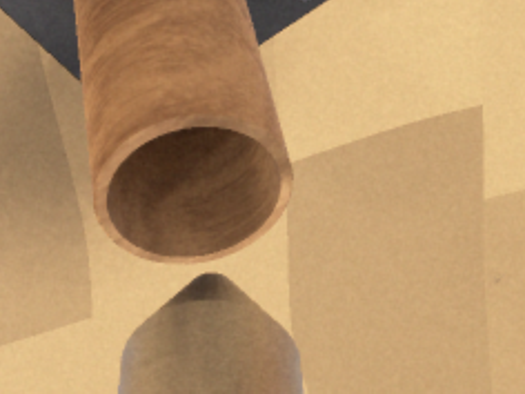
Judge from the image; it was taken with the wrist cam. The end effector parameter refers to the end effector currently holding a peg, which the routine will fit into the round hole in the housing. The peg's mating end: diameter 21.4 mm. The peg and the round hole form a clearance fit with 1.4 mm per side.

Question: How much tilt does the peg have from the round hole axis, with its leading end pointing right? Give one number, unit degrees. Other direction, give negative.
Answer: 8
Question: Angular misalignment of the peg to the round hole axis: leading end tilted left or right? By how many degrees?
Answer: Right, 8°
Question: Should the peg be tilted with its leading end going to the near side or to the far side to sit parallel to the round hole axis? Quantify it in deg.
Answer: Near side, 6°
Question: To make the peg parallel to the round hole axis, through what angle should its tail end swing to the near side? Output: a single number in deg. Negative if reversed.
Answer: -6
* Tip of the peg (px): (211, 290)
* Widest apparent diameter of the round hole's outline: 176 px
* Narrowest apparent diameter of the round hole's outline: 128 px
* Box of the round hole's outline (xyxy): [106, 126, 280, 256]
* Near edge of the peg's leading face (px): (209, 272)
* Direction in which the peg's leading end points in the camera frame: [0.01, -0.44, 0.90]
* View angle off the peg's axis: 44°
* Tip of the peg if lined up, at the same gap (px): (212, 290)
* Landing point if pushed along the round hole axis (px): (194, 194)
